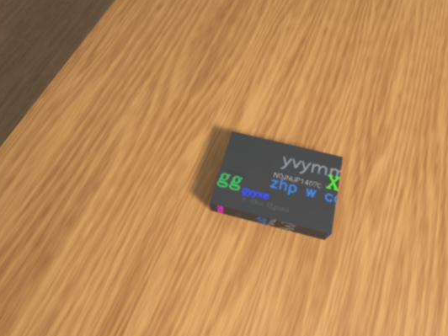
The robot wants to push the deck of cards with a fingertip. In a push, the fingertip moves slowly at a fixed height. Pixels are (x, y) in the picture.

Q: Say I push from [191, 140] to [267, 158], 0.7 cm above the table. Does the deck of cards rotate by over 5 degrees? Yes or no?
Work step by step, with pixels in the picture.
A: In the picture, it goes mostly right.
The center of mass is at [276, 183].
The push's line passes above the center of mass.
Pushing right, above the center of mass, turns it clockwise.
Answer: Yes
